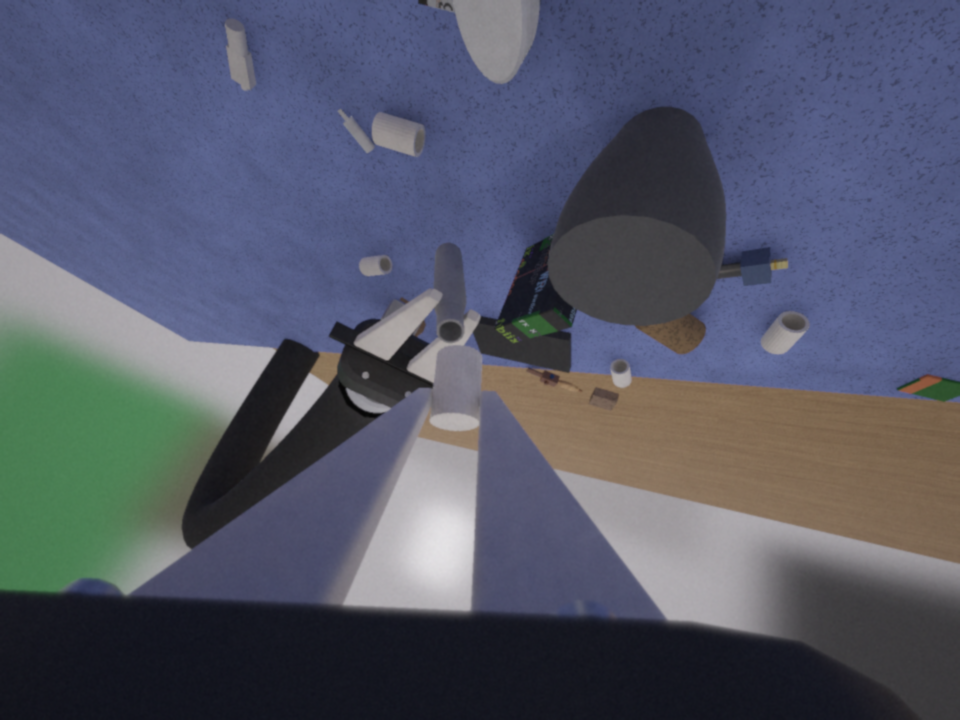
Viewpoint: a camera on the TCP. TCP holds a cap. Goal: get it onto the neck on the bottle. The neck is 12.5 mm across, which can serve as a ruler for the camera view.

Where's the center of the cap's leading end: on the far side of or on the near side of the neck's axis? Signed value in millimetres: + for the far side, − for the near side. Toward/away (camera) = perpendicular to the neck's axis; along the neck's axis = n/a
2.4
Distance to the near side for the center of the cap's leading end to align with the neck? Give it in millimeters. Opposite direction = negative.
2.4
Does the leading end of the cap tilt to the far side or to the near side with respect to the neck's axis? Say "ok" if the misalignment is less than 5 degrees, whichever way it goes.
Near side
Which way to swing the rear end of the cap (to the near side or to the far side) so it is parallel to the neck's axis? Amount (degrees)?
Near side, 26 degrees
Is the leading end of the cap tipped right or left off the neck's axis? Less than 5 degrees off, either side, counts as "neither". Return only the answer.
Right
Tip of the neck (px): [450, 331]
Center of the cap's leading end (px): [459, 356]
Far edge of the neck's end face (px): [451, 343]
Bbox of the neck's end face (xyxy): [436, 319, 464, 343]
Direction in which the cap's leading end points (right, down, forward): [0.04, -0.87, 0.49]
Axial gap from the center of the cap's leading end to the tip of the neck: 16.3 mm
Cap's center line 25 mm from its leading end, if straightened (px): [461, 396]
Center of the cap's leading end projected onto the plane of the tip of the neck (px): [458, 336]
